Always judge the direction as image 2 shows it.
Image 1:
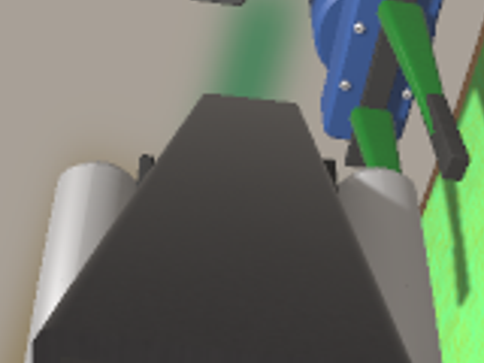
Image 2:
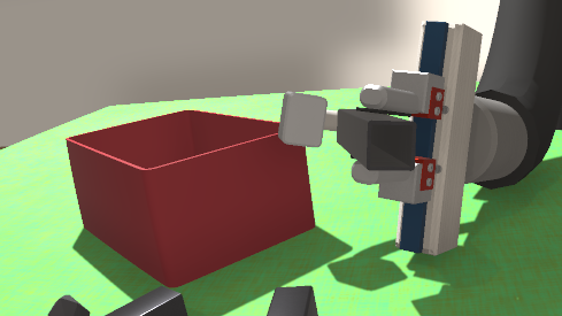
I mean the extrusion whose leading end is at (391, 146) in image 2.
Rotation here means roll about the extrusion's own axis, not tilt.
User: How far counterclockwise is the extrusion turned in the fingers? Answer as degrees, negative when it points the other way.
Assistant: 5
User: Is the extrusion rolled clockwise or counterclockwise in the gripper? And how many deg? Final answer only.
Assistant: Counterclockwise, 5 deg
